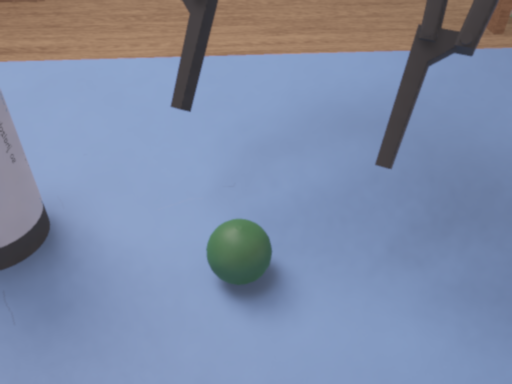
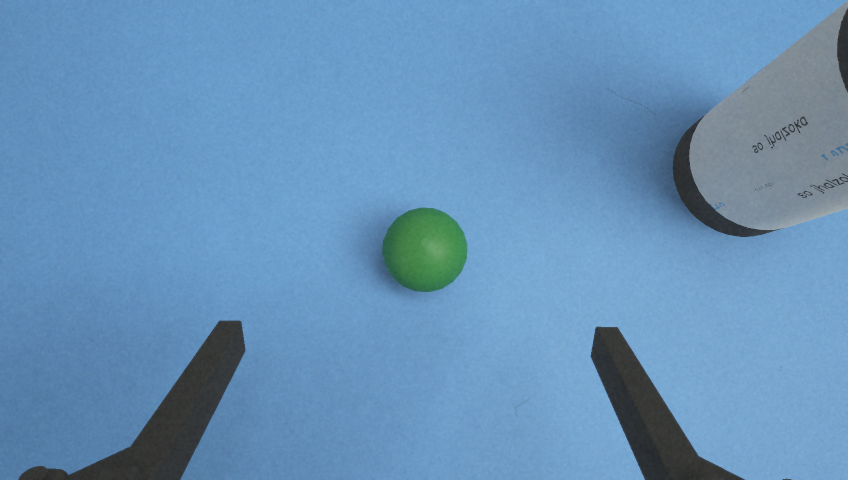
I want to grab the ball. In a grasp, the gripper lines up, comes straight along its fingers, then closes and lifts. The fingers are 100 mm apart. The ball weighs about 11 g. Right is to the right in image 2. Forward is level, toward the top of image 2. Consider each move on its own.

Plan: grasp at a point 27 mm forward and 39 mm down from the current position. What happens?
It slips out of the fingers as they lift.

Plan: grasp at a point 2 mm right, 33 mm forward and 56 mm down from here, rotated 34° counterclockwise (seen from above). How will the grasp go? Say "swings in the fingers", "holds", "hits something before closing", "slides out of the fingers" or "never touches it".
holds

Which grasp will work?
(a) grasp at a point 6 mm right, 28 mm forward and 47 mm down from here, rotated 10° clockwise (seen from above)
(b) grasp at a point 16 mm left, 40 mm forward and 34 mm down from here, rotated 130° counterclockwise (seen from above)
(a)

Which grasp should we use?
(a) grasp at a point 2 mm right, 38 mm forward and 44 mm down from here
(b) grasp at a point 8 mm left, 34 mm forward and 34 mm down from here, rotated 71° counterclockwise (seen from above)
(a)

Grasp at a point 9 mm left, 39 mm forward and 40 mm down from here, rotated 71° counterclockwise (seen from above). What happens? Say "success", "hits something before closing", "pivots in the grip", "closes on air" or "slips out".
slips out

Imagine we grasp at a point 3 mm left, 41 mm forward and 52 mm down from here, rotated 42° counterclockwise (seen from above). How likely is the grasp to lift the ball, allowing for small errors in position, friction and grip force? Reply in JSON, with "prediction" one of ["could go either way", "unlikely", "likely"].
{"prediction": "likely"}

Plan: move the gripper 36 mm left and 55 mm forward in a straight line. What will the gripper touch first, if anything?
Nothing
